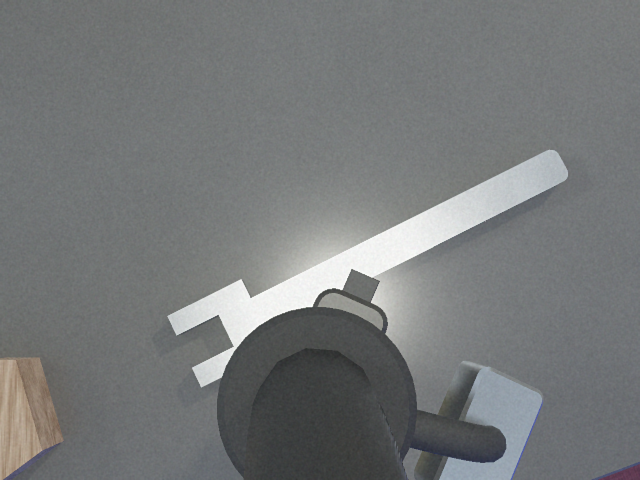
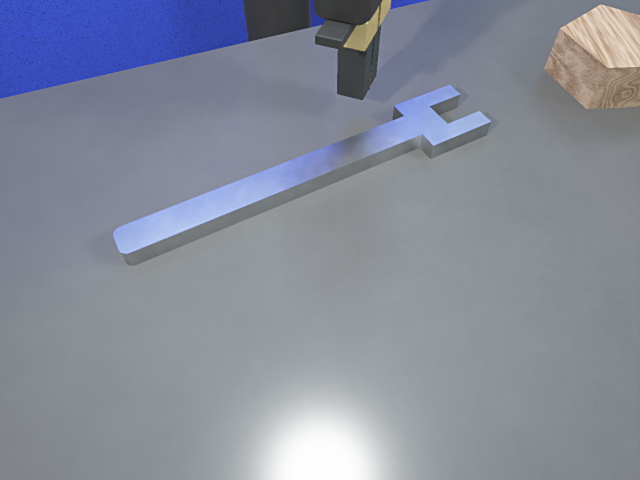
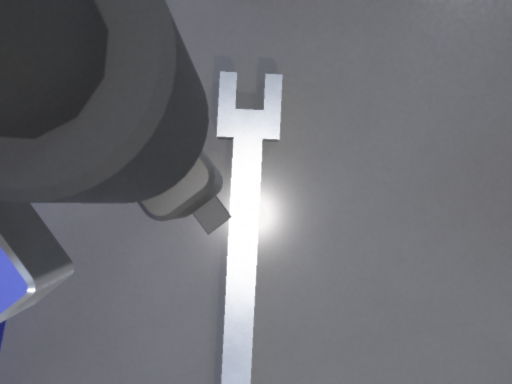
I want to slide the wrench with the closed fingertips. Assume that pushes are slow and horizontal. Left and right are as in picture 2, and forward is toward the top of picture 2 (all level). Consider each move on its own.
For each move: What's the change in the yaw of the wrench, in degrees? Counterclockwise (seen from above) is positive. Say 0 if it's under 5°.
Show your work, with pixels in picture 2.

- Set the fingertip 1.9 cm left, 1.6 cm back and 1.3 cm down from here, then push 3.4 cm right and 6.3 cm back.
Center of mass: (328, 165)
Path: (330, 115) to (385, 180)
Looking along the push, its line passes 2.5 cm left of the center of mass.
Pushing on the left turns it clockwise.
Answer: -23

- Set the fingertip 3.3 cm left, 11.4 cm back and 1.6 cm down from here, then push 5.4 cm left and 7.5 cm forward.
Center of mass: (328, 165)
Path: (308, 226) to (231, 141)
Looking along the push, its line passes 3.9 cm left of the center of mass.
Pushing on the left turns it clockwise.
Answer: -35

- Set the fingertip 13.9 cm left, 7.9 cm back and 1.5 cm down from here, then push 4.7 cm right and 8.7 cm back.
Center of mass: (328, 165)
Path: (144, 184) to (199, 302)
Looking along the push, its line passes 11.0 cm right of the center of mass.
Pushing on the right turns it counterclockwise.
Answer: 26

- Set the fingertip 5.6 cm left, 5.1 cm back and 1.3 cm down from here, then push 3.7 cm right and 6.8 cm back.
Center of mass: (328, 165)
Path: (275, 151) to (332, 232)
Looking along the push, its line passes 2.5 cm right of the center of mass.
Pushing on the right turns it counterclockwise.
Answer: 34

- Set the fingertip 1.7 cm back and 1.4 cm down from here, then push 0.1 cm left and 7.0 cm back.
Center of mass: (328, 165)
Path: (357, 118) to (360, 192)
Looking along the push, its line passes 2.0 cm left of the center of mass.
Pushing on the left turns it clockwise.
Answer: -24
